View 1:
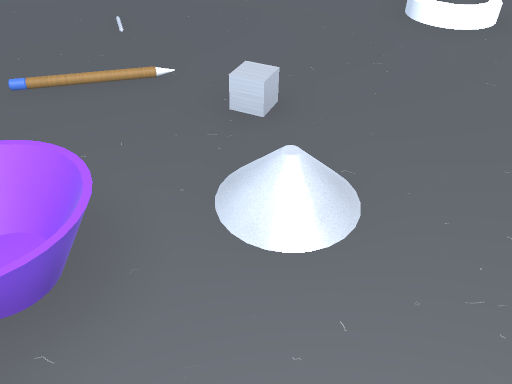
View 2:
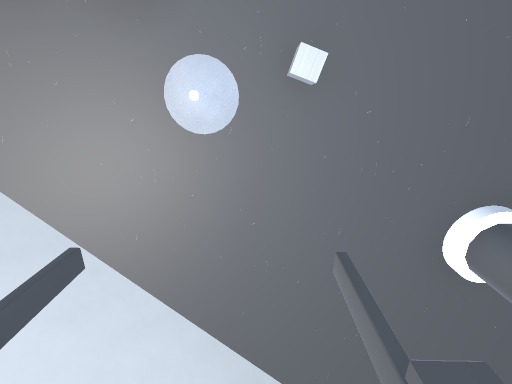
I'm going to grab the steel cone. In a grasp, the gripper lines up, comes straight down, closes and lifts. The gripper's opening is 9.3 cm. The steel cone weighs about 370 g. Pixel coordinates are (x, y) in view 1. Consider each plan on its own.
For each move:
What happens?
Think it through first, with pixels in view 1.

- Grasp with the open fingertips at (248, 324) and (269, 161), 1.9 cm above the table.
Way in: a finger hits the steel cone at (278, 150).
Answer: A finger hits the steel cone on the way in.

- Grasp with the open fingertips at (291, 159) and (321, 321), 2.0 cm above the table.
Way in: a finger hits the steel cone at (290, 147).
Answer: A finger hits the steel cone on the way in.
